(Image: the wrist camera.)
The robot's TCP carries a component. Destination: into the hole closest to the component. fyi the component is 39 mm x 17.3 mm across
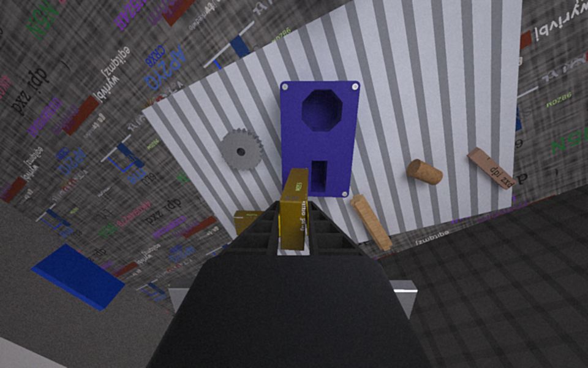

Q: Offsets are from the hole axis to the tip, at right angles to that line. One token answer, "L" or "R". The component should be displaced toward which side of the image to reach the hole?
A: R
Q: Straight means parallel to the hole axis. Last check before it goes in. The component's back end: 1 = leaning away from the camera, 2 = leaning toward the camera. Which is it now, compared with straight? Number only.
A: 2
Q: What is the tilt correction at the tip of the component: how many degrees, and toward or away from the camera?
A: 3° toward the camera
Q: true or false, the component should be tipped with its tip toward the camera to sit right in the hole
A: true
